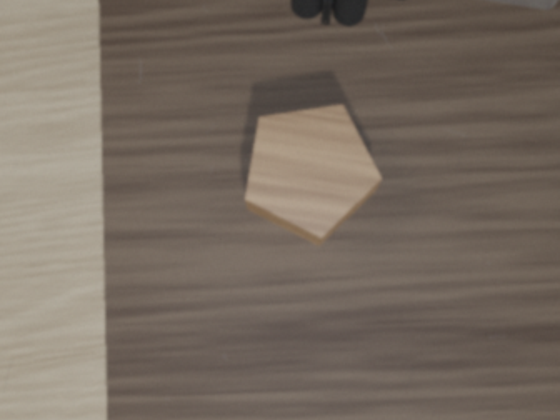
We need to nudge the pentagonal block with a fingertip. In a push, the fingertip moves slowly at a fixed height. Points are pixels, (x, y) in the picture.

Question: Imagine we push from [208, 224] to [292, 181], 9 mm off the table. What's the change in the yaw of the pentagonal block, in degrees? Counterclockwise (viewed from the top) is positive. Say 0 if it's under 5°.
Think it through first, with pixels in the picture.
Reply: In the picture, it goes mostly right.
The center of mass is at [309, 173].
The push's line passes through the center of mass.
Pushing right, through the center of mass, slides it with almost no turn.
Answer: 0
